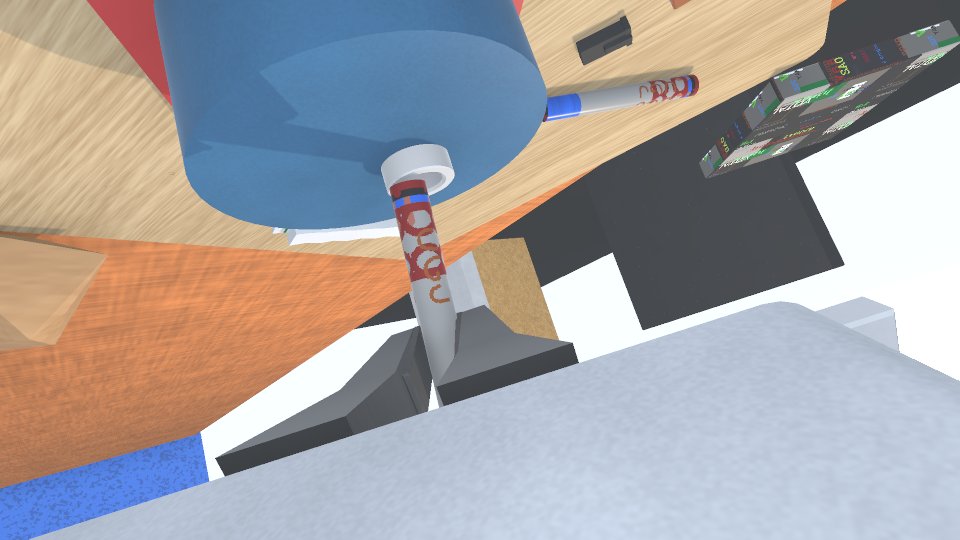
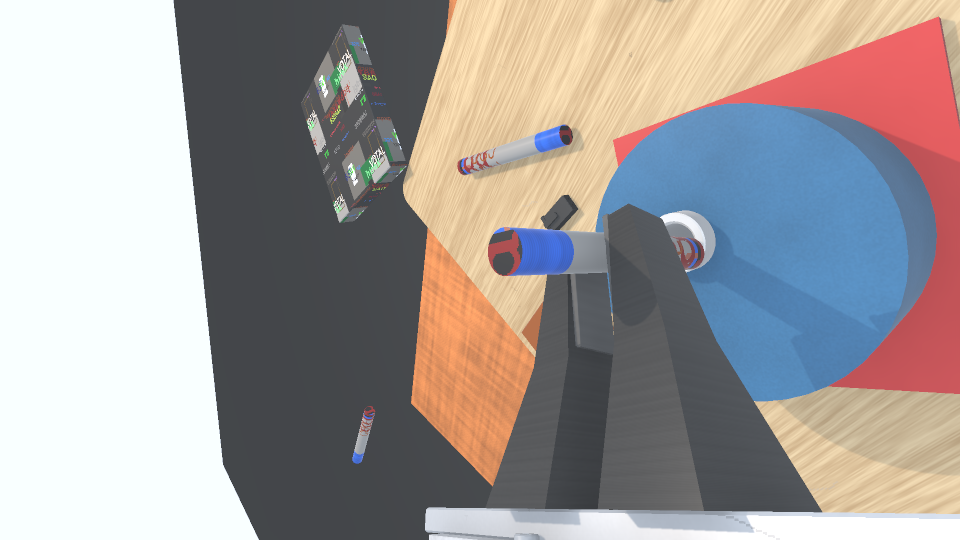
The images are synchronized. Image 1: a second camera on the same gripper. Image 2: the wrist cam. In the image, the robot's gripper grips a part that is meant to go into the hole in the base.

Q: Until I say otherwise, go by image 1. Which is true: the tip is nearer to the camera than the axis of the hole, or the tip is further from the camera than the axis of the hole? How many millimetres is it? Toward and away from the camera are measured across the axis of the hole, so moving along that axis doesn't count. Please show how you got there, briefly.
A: Image 1: tip at (407, 185), hole at (421, 184)
Image 2: tip at (688, 253), hole at (674, 243)
Let g be the gap along the axis, d the offset away from image 1's camera, and s the offset to the right in image 1
s ≈ -3.6 mm
In image 1 it looks -0.8 mm out along the axis: 0.92 g + 0.4 d + 0.01 s = -0.8
In image 2 it looks 3.9 mm across the axis (down is positive): -1.0 d + 0.02 s = 3.9
Solving: g = 0.9 mm, d = -4.0 mm
So: 4.0 mm nearer
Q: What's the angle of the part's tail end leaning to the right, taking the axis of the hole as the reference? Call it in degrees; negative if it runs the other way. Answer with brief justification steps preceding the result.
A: Tip at (407, 185)
30 mm back along its center line: (433, 300)
If it were straight, that would be at (440, 296)
The difference has a component of 8.1 px to the left
At about 4.07 px/mm, that's 8.1 / 4.07 = 2.0 mm
Its tail end leans asin(2.0 / 30) = 4° that way, so its tip points to the right
So: -4
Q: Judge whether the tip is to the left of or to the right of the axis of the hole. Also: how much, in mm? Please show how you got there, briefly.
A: Tip at (407, 185), hole at (421, 184)
Gap along the axis ≈ 0.9 mm
Pushed straight in, it lands at (406, 182)
Its miss has a component of 14.0 px to the left
Scale that way ≈ 3.86 px/mm
Offset = 14.0 / 3.86 = 3.6 mm
So: 3.6 mm left
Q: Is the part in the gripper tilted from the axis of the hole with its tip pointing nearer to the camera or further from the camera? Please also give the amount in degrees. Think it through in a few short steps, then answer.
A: Tip at (407, 185)
30 mm back along its center line: (433, 300)
If it were straight, that would be at (440, 296)
The difference has a component of 3.4 px further from the camera
At about 0.75 px/mm, that's 3.4 / 0.75 = 4.5 mm
Its tail end leans asin(4.5 / 30) = 9° that way, so its tip points nearer to the camera
So: 9° nearer
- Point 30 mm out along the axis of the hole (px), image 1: (454, 291)
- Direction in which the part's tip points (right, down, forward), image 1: [-0.23, -0.97, 0.07]
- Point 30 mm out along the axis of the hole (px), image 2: (616, 260)
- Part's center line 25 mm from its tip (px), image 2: (642, 253)
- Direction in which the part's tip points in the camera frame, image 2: [0.75, -0.02, 0.67]
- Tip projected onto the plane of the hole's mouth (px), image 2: (689, 253)
